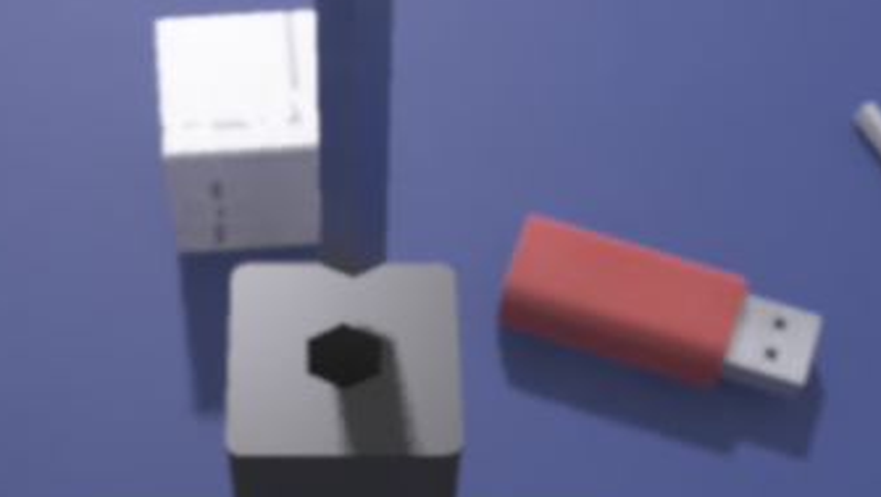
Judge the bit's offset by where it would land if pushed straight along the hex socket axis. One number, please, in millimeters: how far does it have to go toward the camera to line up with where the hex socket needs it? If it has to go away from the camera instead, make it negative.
+3.9 mm
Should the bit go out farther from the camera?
No
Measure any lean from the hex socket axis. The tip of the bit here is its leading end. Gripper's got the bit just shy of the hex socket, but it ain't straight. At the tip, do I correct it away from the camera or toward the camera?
Away
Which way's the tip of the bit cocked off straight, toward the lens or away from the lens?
Toward
